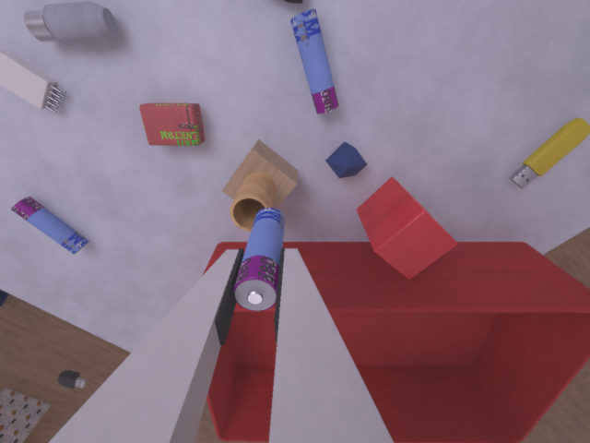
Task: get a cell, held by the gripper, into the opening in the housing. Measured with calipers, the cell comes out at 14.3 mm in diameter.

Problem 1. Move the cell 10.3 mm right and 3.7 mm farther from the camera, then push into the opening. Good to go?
No. That move goes the wrong way. Move the cell 10.3 mm left and 3.7 mm farther from the camera. Then push it straight in.
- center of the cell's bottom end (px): (270, 220)
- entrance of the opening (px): (250, 214)
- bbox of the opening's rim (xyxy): [233, 198, 267, 228]
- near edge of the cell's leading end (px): (273, 207)
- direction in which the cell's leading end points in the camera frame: [0.01, -0.48, 0.88]
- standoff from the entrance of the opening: 7.8 mm
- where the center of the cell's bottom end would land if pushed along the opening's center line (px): (271, 213)
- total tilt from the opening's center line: 0 deg
